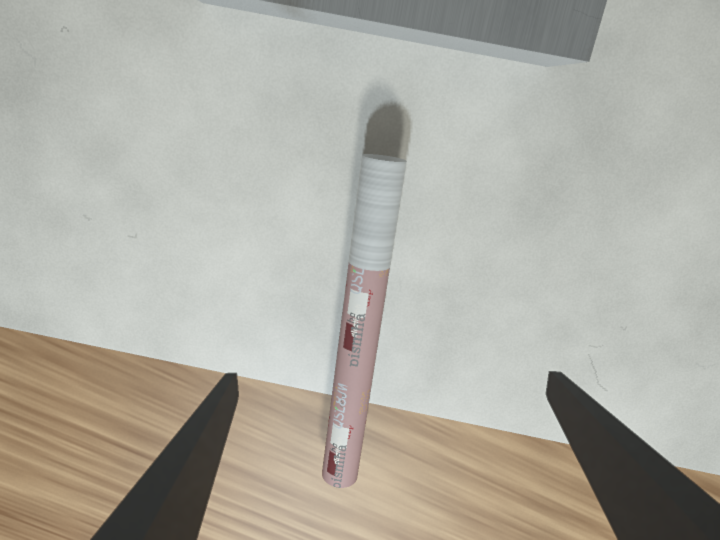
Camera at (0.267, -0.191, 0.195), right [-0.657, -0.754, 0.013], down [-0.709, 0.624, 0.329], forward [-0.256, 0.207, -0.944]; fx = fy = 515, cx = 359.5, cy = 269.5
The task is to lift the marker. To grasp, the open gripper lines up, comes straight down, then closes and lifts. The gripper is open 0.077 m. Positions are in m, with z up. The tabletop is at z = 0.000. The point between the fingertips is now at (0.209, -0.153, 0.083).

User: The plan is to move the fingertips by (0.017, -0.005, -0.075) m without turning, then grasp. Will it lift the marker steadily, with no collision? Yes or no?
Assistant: Yes
